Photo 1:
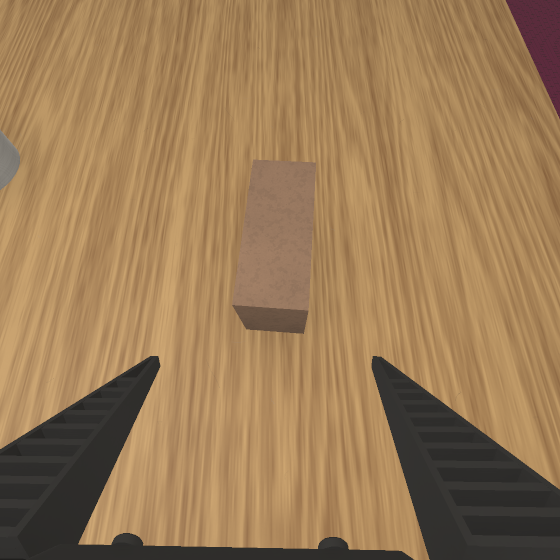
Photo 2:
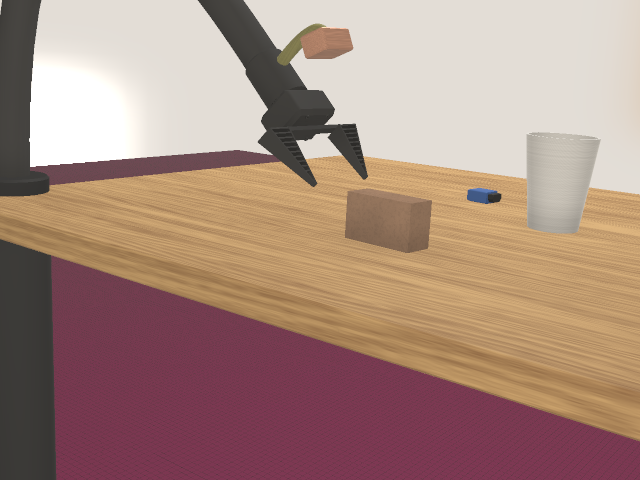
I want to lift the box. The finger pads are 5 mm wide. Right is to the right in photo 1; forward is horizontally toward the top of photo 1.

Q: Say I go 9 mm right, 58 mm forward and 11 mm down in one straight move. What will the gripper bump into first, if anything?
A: Nothing
